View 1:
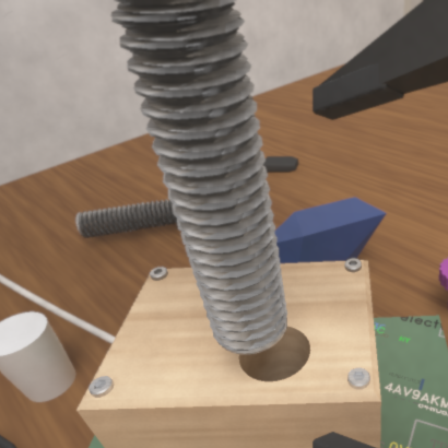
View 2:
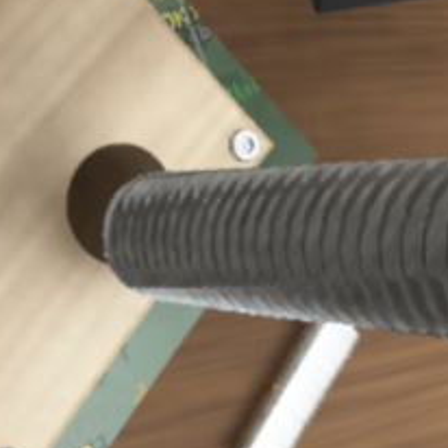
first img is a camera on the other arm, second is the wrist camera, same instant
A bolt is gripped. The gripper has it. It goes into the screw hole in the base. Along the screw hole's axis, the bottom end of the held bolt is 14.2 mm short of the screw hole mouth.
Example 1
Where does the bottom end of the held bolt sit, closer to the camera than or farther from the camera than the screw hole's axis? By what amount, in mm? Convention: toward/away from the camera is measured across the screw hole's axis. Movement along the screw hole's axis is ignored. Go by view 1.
2 mm closer
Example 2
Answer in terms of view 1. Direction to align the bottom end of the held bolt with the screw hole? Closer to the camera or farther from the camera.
farther
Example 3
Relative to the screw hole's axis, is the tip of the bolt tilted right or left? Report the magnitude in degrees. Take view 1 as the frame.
1° left
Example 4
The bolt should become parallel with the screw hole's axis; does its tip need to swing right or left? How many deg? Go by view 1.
1° right
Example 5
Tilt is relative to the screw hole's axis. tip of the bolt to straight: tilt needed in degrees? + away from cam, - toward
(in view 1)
-3°
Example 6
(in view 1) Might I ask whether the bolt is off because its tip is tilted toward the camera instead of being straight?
No
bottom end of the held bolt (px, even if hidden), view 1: (251, 326)
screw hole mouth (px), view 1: (274, 351)
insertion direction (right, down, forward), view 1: [0.06, 0.79, 0.62]
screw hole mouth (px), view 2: (122, 204)
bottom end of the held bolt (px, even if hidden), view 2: (154, 235)
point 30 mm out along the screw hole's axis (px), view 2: (198, 202)
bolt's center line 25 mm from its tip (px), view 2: (234, 238)
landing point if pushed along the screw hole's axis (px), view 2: (121, 233)
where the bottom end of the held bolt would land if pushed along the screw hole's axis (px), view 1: (260, 360)
